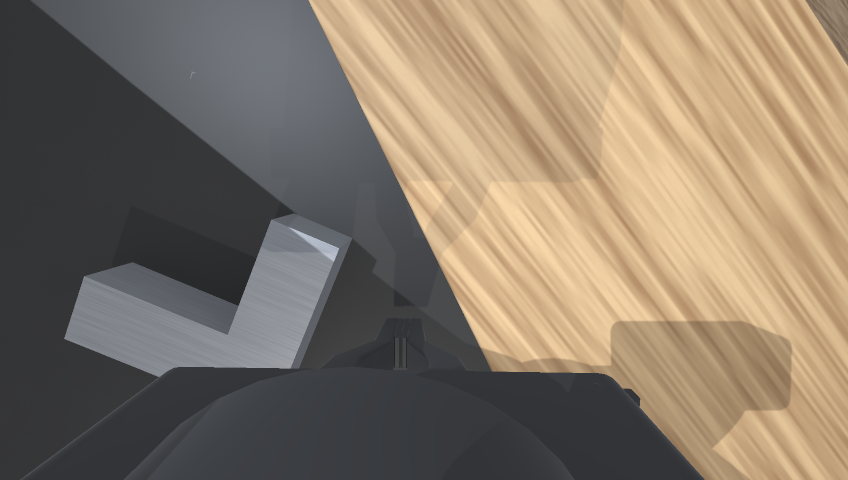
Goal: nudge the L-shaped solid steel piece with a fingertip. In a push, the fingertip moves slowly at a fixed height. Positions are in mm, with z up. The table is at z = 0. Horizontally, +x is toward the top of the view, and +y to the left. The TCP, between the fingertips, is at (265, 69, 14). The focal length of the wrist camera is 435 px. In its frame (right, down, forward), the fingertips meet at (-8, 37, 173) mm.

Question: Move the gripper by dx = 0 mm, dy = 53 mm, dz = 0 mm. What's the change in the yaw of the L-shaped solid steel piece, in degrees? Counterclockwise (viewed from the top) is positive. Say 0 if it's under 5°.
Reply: 0

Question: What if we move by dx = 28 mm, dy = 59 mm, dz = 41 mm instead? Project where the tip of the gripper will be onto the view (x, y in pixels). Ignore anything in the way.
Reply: (197, 290)

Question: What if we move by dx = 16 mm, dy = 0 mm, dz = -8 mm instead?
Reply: (404, 287)

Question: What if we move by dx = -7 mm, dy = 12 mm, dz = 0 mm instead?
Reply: (373, 349)
